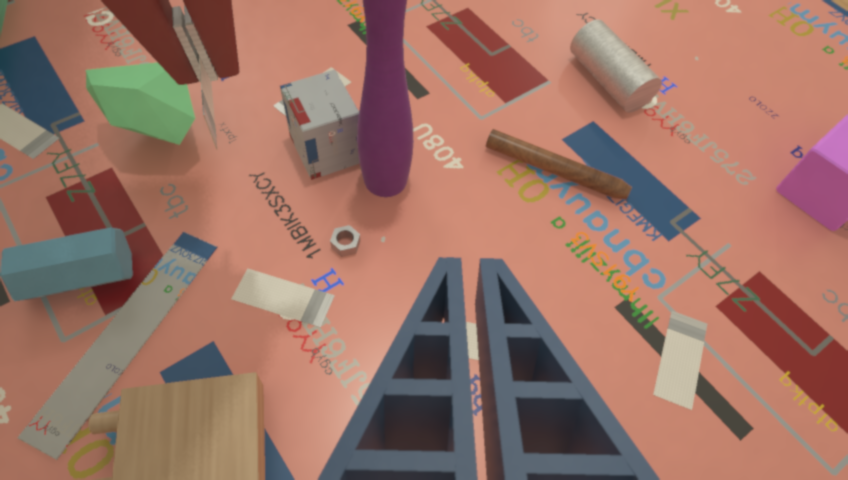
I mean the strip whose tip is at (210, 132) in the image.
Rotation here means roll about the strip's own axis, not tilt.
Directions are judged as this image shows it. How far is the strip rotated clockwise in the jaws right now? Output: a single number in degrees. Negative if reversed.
4.1

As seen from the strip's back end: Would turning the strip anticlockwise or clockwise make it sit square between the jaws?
Clockwise
